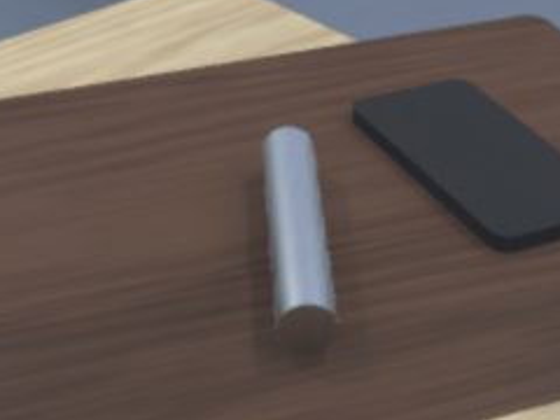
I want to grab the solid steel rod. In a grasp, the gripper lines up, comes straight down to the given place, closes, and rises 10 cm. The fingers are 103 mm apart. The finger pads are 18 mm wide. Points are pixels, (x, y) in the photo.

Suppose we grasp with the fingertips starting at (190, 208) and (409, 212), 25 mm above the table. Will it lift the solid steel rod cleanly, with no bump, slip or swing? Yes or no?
No
